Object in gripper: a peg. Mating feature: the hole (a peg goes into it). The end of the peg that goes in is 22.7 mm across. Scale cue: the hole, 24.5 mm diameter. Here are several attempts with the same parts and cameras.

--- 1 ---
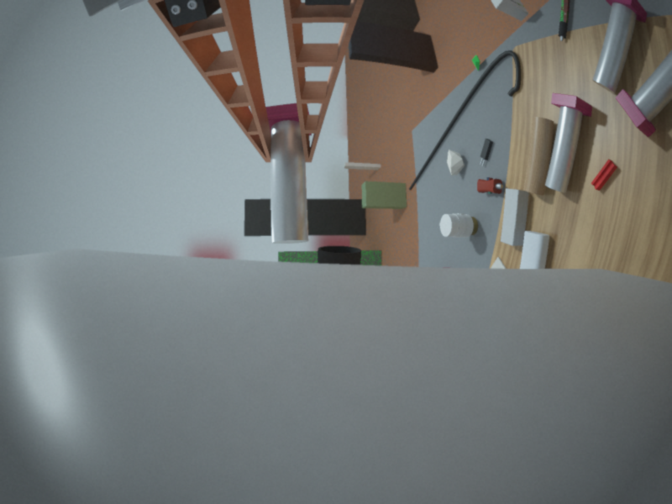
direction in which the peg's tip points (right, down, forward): [0.06, 1.00, -0.07]

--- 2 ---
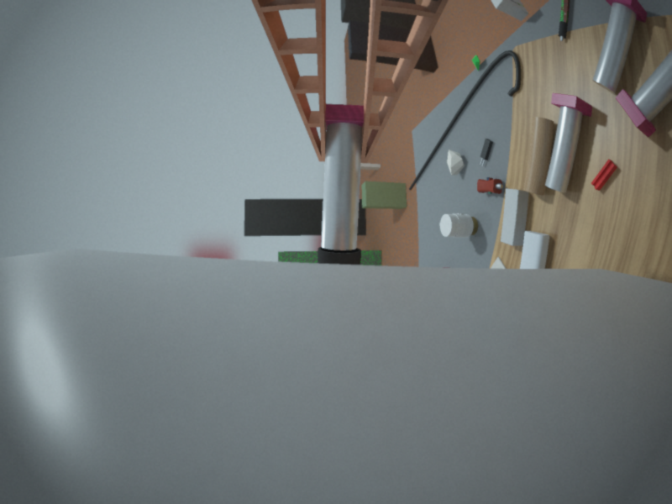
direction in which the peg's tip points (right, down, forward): [-0.05, 0.98, 0.17]

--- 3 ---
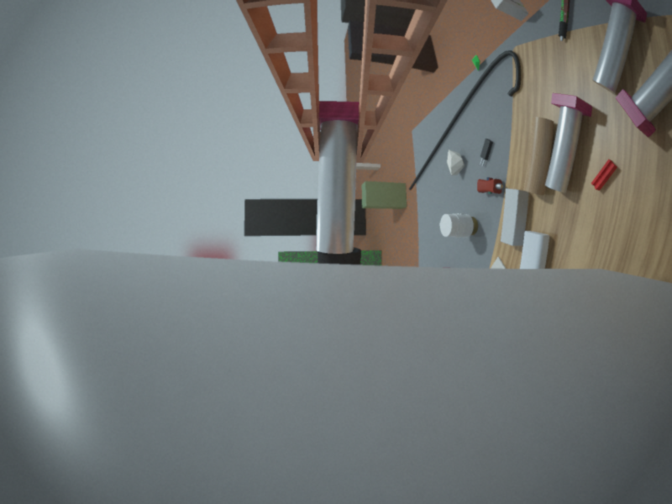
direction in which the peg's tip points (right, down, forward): [-0.03, 0.98, 0.17]

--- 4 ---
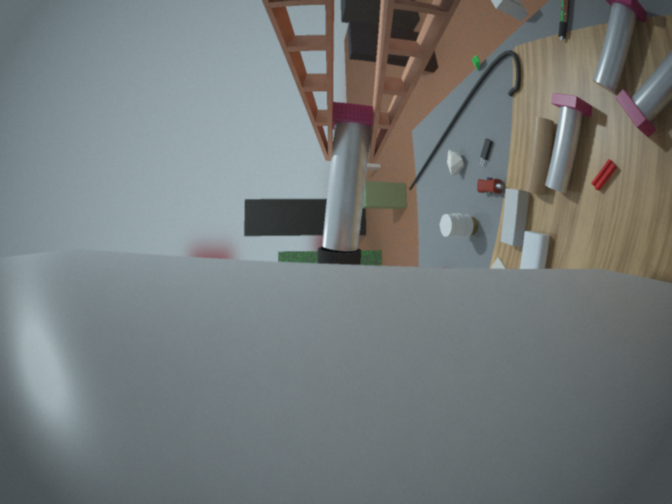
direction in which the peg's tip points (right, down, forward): [-0.10, 0.97, 0.20]

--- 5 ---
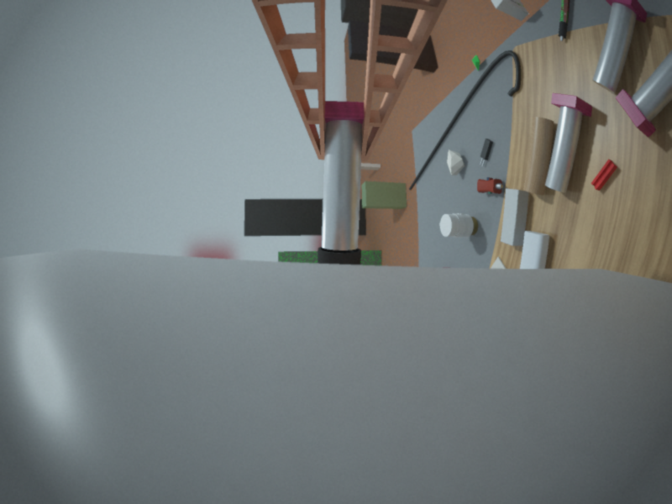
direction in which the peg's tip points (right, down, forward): [-0.04, 0.98, 0.17]
